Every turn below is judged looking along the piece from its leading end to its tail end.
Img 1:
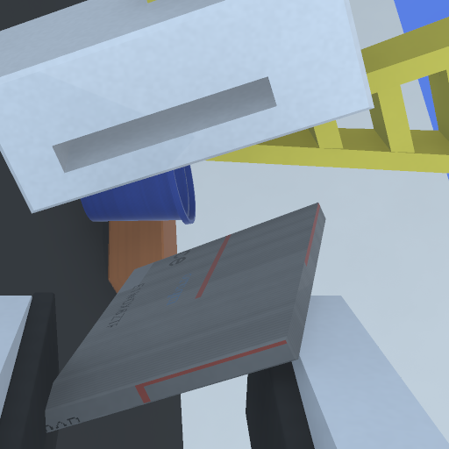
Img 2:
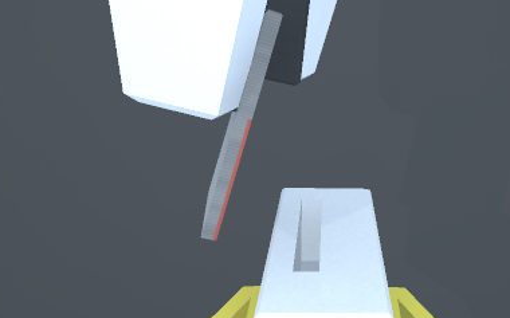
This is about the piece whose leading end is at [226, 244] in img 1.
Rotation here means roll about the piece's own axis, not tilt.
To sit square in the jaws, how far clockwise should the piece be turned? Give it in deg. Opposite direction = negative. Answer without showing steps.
-26.5
